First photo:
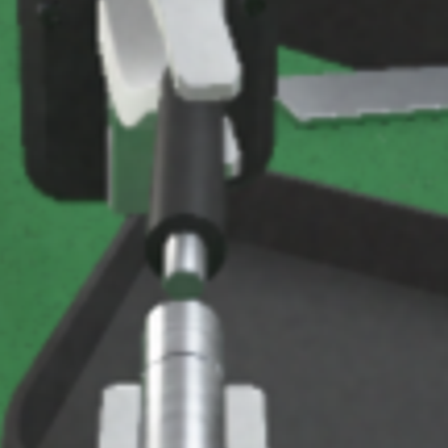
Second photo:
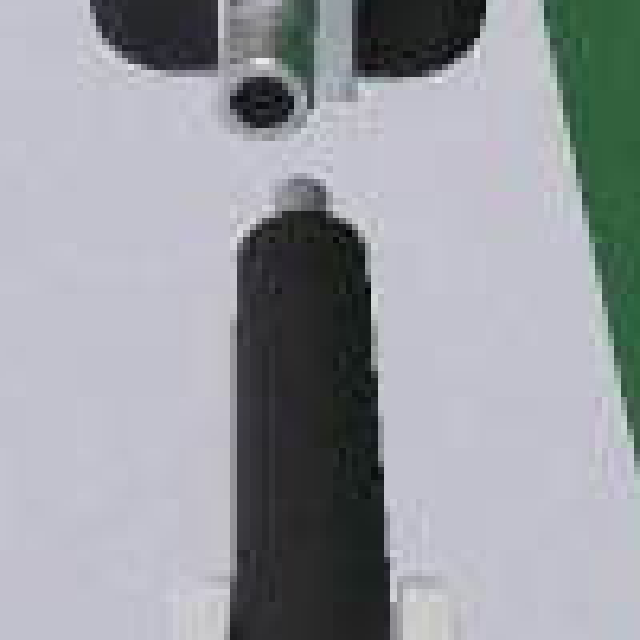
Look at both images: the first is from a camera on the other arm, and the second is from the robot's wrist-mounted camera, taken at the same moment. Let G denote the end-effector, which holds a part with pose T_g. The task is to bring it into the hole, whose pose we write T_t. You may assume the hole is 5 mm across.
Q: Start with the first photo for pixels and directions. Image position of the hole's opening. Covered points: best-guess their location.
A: (183, 331)
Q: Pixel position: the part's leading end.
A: (184, 286)
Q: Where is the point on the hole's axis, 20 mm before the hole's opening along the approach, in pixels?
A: (184, 214)
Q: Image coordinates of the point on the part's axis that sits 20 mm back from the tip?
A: (188, 189)
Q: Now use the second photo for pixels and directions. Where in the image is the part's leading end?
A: (300, 198)
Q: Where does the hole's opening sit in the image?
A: (262, 103)
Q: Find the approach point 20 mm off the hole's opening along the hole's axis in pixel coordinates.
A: (250, 274)
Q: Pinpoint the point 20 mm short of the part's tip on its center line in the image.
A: (306, 400)
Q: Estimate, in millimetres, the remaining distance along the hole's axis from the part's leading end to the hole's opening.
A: 11.6 mm
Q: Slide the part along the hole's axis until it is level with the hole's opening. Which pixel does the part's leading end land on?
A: (304, 104)
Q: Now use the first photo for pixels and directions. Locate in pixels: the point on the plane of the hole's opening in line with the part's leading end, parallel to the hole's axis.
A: (183, 359)
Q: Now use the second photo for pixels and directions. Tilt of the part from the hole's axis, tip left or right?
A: Left
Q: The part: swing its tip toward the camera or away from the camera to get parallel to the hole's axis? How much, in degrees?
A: Away, 1°
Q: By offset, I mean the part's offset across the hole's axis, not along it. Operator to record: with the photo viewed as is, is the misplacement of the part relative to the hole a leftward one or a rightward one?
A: Rightward
